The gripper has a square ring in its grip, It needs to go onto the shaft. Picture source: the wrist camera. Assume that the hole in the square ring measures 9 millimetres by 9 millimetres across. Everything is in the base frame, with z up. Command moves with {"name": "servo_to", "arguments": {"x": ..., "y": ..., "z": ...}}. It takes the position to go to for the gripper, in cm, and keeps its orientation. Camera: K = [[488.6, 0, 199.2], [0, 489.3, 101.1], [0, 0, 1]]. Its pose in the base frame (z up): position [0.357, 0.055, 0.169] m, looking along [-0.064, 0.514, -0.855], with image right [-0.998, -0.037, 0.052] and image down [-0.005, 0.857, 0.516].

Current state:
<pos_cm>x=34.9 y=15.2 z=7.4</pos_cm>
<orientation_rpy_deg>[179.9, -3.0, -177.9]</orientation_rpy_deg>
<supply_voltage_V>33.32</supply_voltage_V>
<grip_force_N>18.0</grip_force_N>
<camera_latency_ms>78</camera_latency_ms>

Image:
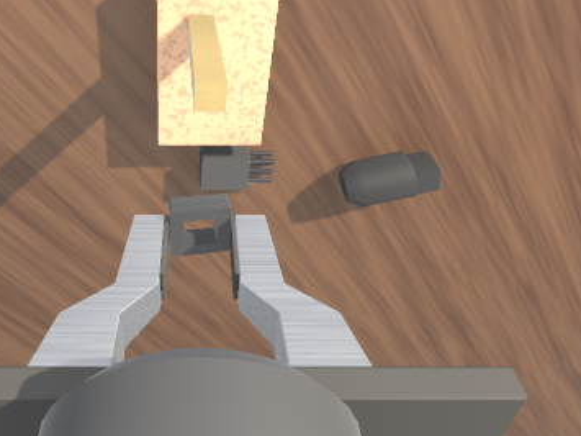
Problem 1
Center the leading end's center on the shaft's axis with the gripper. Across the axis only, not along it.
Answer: {"name": "servo_to", "arguments": {"x": 34.7, "y": 11.8, "z": 7.4}}
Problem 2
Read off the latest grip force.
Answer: 18.0 N
